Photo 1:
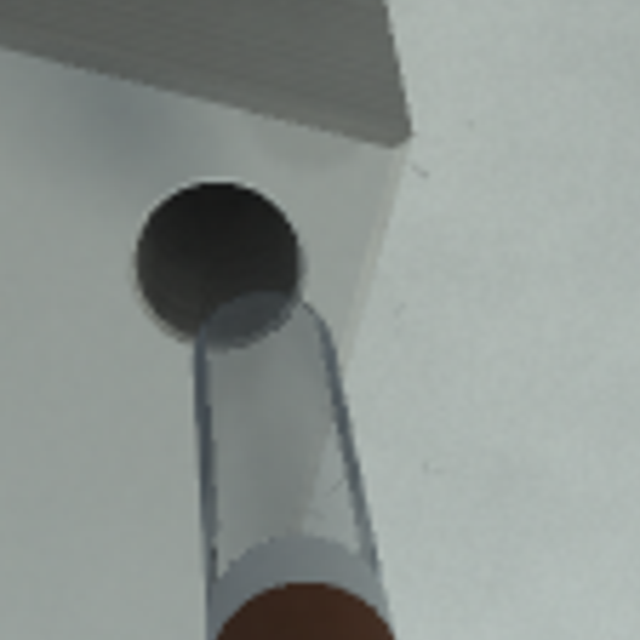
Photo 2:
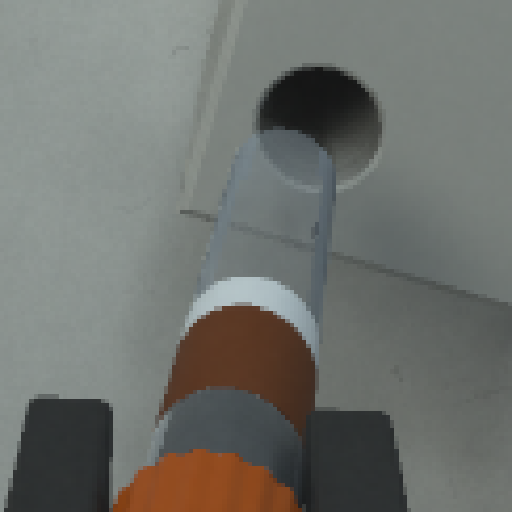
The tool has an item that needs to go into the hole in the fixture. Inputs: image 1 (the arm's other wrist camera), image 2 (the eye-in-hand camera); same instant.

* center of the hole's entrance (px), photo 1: (217, 264)
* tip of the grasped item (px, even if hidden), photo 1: (263, 354)
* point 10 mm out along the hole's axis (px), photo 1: (214, 312)
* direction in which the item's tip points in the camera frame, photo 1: [-0.03, -0.16, 0.99]
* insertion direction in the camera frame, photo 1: [0.03, -0.14, 0.99]
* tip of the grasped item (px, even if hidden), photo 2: (283, 176)
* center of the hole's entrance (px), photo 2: (319, 129)
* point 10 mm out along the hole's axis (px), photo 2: (320, 163)
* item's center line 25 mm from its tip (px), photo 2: (263, 281)
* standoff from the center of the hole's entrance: 16.1 mm
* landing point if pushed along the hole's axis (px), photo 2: (285, 121)
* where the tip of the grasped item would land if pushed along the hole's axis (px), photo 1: (264, 273)
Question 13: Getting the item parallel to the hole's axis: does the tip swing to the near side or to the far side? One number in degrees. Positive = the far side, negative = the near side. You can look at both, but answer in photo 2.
-1
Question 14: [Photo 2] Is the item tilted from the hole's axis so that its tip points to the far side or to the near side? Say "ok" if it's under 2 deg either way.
ok
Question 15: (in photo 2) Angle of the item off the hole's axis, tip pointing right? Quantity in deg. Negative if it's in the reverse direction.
3
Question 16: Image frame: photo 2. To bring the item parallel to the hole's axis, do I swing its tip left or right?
left
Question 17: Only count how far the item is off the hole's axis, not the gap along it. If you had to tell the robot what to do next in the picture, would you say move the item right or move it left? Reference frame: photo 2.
I'd say move it right.
